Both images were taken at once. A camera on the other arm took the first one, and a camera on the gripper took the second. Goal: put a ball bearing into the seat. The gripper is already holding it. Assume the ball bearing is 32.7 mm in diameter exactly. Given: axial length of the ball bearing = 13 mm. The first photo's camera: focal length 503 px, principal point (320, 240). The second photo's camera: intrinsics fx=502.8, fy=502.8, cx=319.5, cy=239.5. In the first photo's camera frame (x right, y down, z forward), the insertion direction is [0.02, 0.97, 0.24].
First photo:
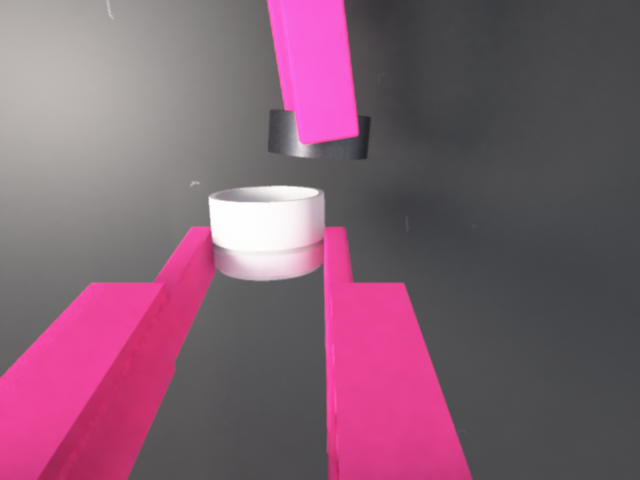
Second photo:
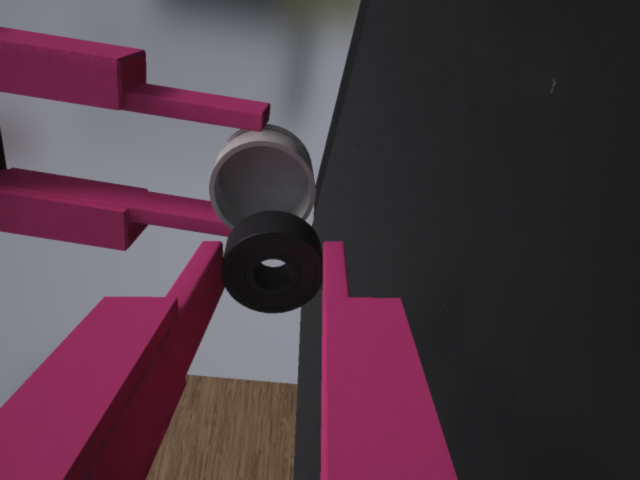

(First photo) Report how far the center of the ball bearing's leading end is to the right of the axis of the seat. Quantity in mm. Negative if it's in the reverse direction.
16.9
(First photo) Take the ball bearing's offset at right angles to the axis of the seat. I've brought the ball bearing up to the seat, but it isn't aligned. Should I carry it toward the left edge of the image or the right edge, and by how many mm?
The left edge, 16.9 mm
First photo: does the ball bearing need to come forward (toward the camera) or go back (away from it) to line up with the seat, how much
forward, 4.6 mm
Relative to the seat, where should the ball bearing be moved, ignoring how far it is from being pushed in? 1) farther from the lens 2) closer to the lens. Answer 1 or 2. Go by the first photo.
2
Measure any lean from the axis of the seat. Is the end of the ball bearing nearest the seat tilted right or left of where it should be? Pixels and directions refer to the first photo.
left
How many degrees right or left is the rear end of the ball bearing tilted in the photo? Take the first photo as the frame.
6° right.
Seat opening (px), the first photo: (267, 193)
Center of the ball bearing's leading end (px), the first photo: (317, 154)
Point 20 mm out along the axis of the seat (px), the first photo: (264, 130)
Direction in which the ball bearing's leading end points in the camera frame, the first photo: [-0.07, 0.97, 0.23]
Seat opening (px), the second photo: (262, 192)
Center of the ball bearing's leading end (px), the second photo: (273, 252)
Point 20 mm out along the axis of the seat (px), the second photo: (260, 216)
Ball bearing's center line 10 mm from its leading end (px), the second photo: (273, 269)
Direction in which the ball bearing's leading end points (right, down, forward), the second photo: [-0.06, -0.54, 0.84]
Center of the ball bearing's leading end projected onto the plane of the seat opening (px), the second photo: (274, 236)
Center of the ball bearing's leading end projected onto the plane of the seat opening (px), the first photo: (318, 190)
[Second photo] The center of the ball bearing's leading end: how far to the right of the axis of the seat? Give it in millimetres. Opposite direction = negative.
4.9
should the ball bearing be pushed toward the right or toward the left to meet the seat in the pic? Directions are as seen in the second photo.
toward the left
